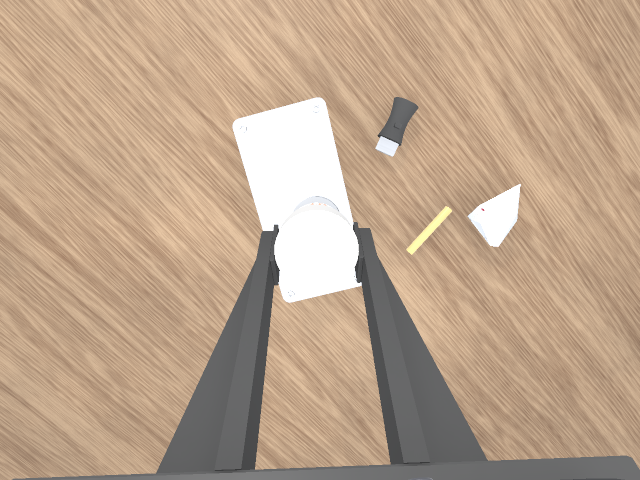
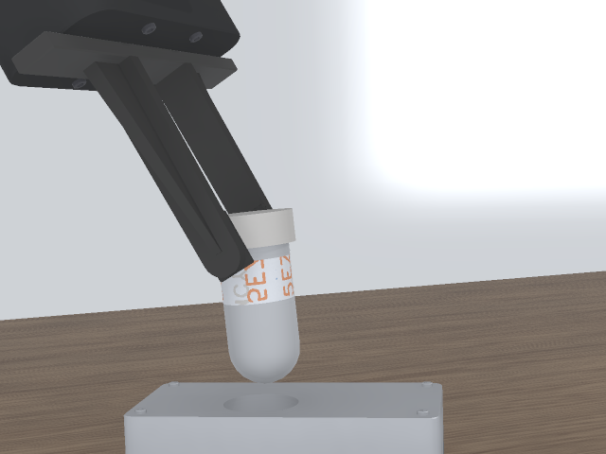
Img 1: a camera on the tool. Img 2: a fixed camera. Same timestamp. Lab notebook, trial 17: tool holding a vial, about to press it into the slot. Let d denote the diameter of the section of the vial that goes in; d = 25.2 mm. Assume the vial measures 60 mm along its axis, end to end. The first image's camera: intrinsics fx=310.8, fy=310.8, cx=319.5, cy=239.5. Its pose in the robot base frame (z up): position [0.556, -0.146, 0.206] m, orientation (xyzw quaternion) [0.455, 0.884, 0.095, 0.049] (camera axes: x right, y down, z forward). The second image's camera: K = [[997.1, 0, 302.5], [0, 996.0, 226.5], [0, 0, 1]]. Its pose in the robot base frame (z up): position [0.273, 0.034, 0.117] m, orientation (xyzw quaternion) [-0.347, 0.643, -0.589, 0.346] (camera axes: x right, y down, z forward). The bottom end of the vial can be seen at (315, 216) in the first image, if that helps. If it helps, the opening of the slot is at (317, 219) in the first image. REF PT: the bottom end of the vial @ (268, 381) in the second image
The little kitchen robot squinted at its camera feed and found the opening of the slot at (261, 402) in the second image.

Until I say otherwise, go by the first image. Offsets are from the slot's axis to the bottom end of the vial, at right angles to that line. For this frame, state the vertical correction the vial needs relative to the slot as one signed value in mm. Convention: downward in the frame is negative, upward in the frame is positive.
-3 mm
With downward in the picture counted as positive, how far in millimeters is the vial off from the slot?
-3 mm
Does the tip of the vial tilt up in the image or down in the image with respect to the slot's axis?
up
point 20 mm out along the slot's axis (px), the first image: (317, 225)
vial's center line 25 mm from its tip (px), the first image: (316, 228)
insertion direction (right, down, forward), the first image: [0.00, -0.21, 0.98]
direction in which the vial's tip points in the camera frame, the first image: [-0.02, -0.28, 0.96]
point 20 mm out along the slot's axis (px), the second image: (258, 347)
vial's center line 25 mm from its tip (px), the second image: (260, 311)
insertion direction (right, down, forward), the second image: [0.04, 1.00, 0.07]
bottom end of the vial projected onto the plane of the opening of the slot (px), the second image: (269, 402)
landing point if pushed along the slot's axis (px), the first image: (316, 214)
